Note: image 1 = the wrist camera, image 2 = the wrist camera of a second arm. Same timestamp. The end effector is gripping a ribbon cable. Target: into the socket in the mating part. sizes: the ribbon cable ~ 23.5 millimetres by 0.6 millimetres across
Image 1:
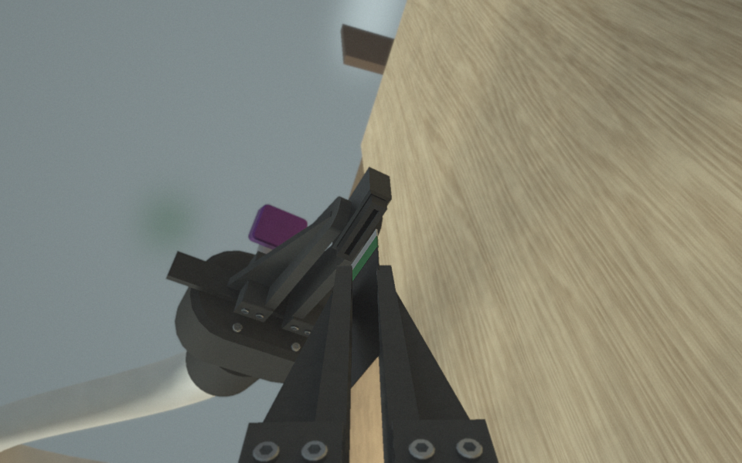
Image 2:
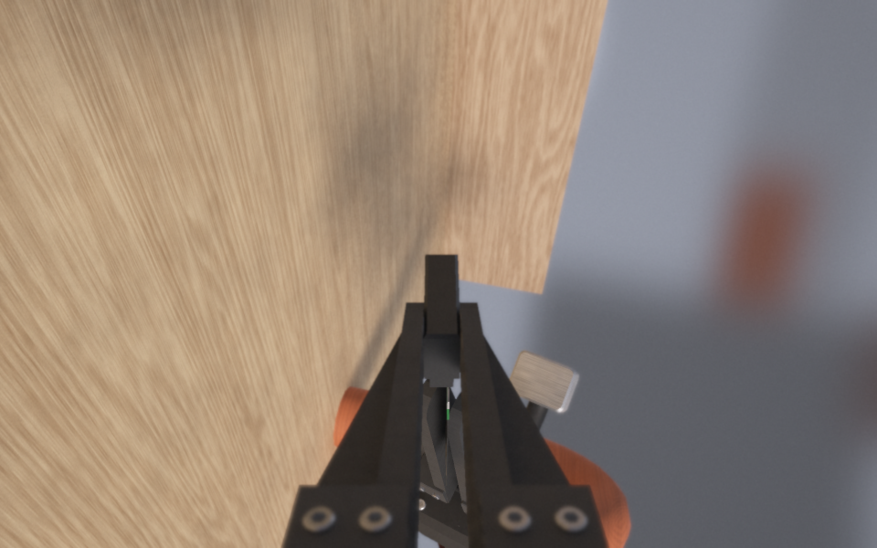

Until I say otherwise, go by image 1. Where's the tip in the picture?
(360, 252)
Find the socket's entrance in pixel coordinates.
(361, 233)
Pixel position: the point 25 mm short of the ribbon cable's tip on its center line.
(361, 300)
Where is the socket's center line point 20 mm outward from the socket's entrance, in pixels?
(361, 266)
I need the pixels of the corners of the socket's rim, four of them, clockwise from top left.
(374, 209), (378, 211), (348, 255), (344, 253)
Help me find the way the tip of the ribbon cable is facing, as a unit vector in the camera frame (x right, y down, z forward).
[-0.03, -0.61, 0.80]
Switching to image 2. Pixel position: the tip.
(448, 371)
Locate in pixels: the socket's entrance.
(441, 347)
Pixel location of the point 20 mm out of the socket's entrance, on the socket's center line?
(441, 386)
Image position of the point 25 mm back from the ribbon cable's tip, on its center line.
(447, 414)
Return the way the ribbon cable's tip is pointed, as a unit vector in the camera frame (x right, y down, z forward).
[0.00, -0.72, -0.69]
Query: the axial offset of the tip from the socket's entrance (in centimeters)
1.68
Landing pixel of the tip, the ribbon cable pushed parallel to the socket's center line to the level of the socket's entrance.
(448, 337)
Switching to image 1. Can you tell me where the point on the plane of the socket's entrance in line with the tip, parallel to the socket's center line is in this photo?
(360, 224)
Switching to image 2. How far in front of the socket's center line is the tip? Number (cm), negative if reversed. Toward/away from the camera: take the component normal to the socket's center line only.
-0.38
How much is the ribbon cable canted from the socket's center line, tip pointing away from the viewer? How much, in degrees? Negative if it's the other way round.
0
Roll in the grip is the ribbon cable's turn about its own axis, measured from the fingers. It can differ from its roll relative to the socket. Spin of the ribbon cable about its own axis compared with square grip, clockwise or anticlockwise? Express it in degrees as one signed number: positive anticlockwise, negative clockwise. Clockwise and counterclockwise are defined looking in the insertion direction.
-29
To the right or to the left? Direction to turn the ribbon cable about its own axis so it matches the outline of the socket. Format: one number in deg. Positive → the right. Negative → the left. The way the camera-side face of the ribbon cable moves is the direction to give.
0
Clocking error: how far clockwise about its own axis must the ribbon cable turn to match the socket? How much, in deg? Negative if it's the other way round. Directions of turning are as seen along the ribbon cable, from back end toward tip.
0
